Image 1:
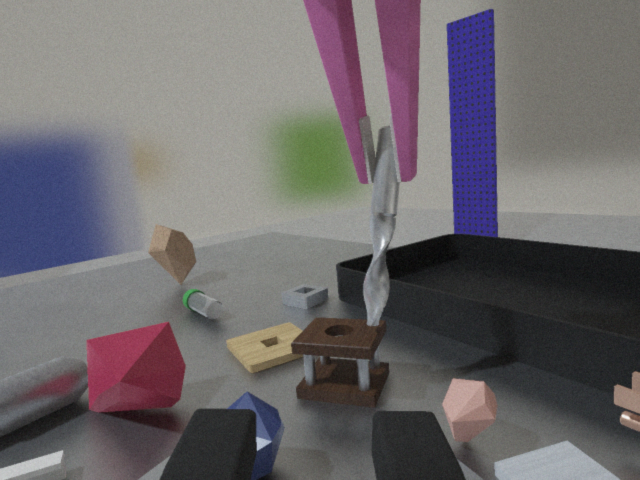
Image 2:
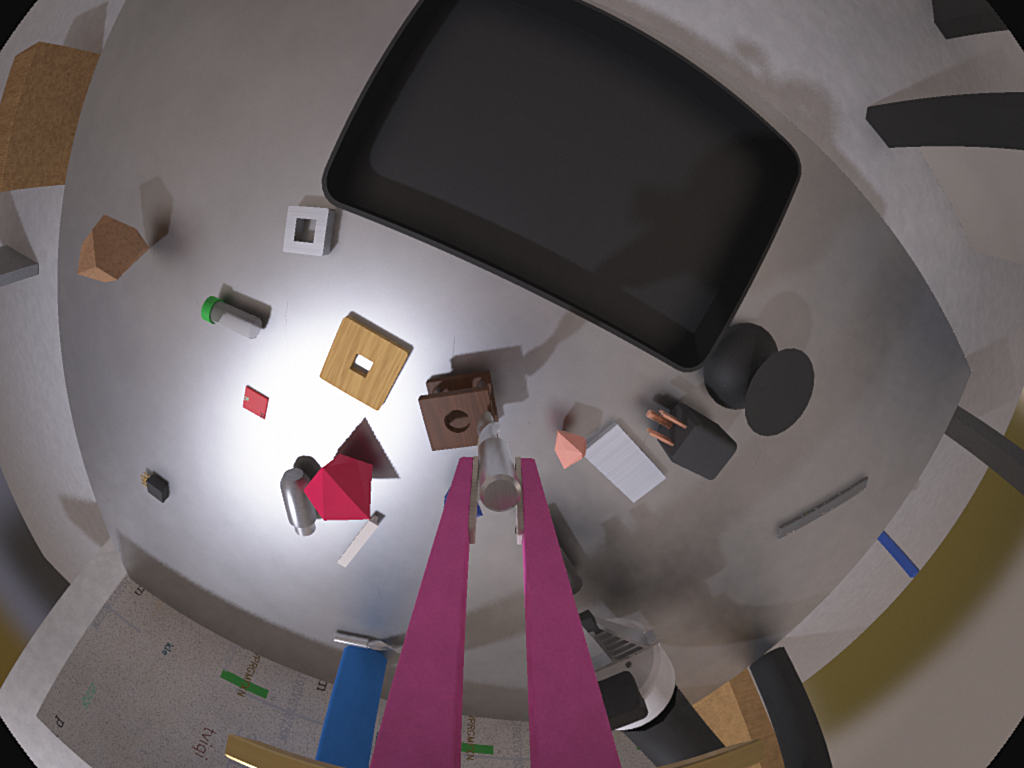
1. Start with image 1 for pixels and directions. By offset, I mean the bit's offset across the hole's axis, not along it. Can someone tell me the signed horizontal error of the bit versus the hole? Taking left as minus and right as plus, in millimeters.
+15.4 mm

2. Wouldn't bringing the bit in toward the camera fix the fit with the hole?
No

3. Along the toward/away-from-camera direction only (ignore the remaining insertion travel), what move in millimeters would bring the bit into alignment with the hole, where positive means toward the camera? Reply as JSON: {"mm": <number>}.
{"mm": -5.1}

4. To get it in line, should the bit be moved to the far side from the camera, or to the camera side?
To the far side from the camera, 5.1 mm.

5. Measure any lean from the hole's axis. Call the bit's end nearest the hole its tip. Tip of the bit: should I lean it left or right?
Right.

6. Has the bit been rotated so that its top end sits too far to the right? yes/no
yes

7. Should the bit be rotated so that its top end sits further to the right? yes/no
no

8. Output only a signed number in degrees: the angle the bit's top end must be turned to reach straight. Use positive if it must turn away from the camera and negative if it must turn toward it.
-11

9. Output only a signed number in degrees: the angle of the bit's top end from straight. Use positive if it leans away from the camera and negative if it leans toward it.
11
